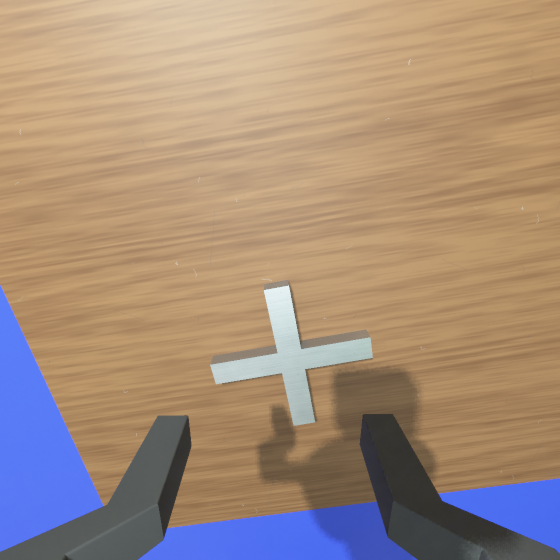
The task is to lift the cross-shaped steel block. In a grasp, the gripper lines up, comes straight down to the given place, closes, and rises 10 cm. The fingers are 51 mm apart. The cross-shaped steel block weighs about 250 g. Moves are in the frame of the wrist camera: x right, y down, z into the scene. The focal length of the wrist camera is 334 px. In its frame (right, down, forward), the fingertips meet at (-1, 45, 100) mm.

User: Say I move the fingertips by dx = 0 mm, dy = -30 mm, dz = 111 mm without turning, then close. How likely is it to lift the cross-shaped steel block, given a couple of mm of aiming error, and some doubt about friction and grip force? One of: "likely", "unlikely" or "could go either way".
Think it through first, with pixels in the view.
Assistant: Open fingertips: (237, 303) and (318, 303)
Their height above the table: 6 mm
Way in: clear.
The fingers overlap it by 5 mm from their tips.
Width at the pads: 17 mm
Once gripped, the pads press on it about 5° from head-on.
Weight: about 250 g
Center of mass: (291, 356), 40 mm horizontally from the middle of where it's gripped
The pads can hold that.
Answer: likely
